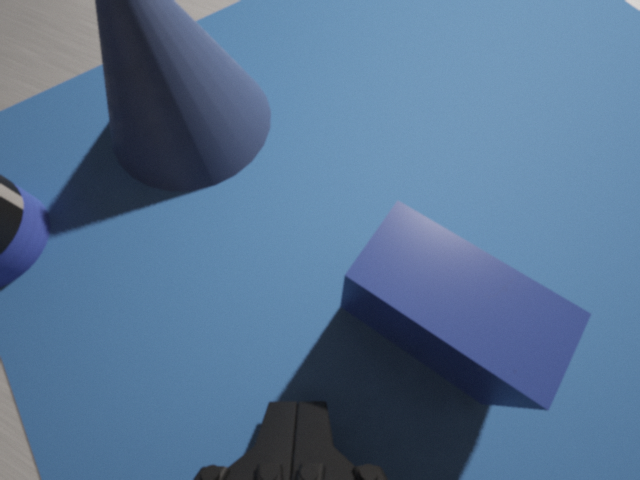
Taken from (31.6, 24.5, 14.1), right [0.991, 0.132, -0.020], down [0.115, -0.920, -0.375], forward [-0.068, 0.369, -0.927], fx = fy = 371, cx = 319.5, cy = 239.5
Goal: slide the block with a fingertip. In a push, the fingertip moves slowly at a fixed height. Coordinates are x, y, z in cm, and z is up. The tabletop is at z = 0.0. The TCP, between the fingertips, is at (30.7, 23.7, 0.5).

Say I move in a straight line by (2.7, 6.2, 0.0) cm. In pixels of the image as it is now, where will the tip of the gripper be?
(390, 248)

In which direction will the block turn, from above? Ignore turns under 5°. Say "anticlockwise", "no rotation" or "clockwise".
clockwise

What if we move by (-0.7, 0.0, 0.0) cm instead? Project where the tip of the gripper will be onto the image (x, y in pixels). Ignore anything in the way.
(277, 410)
